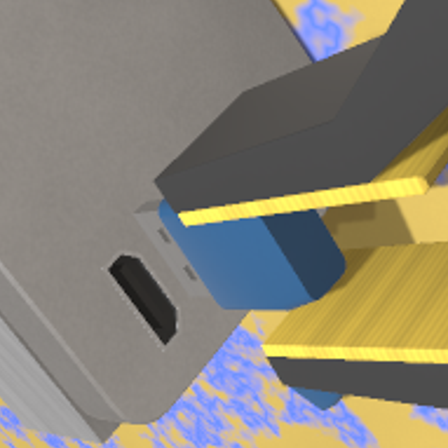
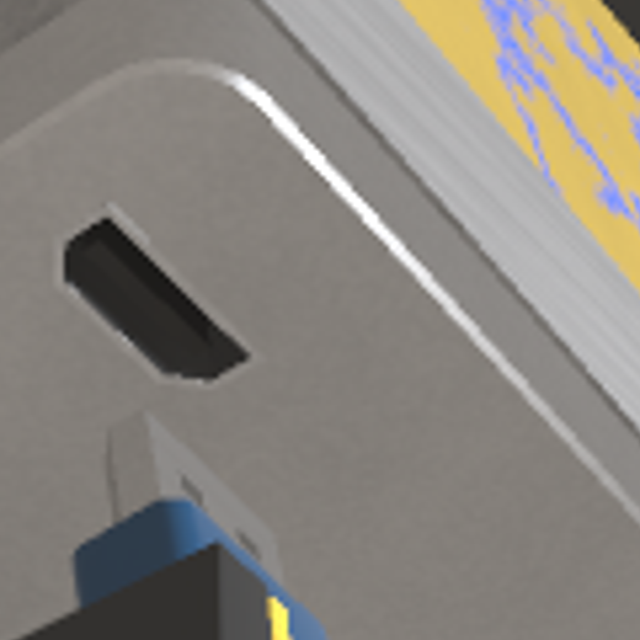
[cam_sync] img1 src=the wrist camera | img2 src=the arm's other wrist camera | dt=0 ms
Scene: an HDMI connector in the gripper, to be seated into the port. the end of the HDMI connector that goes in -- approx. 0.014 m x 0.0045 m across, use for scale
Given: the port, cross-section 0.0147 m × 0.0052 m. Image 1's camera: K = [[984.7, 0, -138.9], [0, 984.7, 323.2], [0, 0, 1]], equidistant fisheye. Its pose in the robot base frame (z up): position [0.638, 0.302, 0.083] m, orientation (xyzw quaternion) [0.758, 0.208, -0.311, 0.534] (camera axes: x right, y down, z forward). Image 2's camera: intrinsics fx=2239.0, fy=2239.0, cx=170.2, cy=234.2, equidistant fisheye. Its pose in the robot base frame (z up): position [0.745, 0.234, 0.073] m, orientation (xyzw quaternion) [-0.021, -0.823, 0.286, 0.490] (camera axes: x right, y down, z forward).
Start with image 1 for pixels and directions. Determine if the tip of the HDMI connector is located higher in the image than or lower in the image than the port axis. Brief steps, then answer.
Leading end at (171, 245), port at (147, 296)
Gap along the axis ≈ 9.0 mm
Pushed straight in, it lands at (133, 249)
Its miss has a component of 47.4 px toward the top of the picture
Scale that way ≈ 7.05 px/mm
Offset = 47.4 / 7.05 = 6.7 mm
Final answer: higher

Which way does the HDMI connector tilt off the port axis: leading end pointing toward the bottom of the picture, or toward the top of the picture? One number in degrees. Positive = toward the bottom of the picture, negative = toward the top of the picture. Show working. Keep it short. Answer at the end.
Leading end at (171, 245)
20 mm back along its center line: (259, 238)
If it were straight, that would be at (271, 234)
The difference has a component of 4.0 px toward the bottom of the picture
At about 8.59 px/mm, that's 4.0 / 8.59 = 0.5 mm
Its back end leans asin(0.5 / 20) = 1° that way, so its leading end points toward the top of the picture
Final answer: -1

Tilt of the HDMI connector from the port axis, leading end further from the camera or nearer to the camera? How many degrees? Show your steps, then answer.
If it were straight, the HDMI connector would be seen about 37° from end-on
It's seen about 32° from end-on
Its back end leans 37 - 32 = 5° nearer to the camera, so its leading end points further from the camera
Final answer: 5 degrees further

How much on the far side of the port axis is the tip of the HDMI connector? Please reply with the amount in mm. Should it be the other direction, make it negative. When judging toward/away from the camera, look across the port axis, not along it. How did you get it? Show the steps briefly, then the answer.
Image 1: leading end at (171, 245), port at (147, 296)
Image 2: leading end at (180, 487), port at (147, 308)
Let g be the gap along the axis, d the offset away from image 1's camera, and s the offset downward in image 1
s ≈ -6.7 mm
In image 1 it looks 3.6 mm out along the axis: 0.58 g + 0.81 d + 0.03 s = 3.6
In image 2 it looks 1.5 mm across the axis (right is positive): -1.0 d + 0.03 s = 1.5
Solving: g = 8.9 mm, d = -1.7 mm
Final answer: -1.7
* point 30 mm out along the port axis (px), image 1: (292, 290)
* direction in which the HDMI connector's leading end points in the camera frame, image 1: [-0.24, -0.03, 0.97]
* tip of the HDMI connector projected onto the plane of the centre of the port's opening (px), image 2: (175, 388)

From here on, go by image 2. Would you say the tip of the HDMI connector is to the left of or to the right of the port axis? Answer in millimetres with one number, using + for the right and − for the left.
+1.5

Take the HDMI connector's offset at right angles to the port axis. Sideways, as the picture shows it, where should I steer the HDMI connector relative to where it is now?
Further left
